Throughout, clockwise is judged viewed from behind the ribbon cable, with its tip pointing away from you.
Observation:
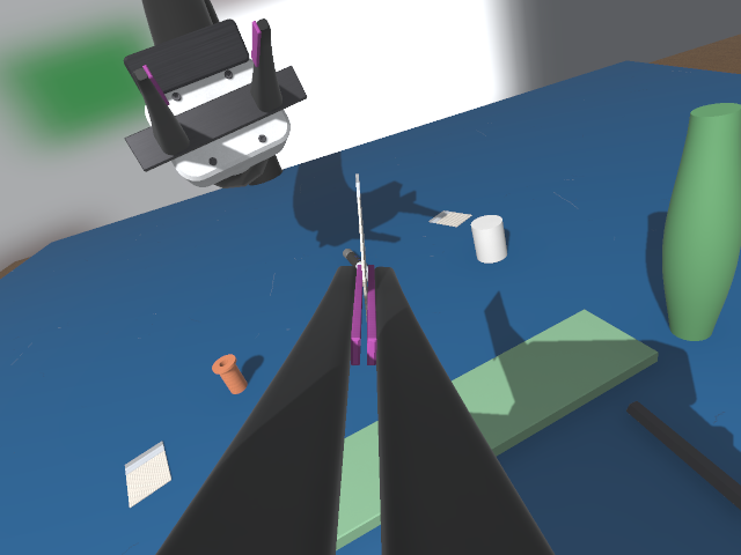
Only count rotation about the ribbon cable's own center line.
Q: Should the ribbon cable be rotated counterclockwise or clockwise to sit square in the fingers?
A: clockwise
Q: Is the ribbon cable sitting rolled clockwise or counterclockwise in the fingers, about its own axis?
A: counterclockwise
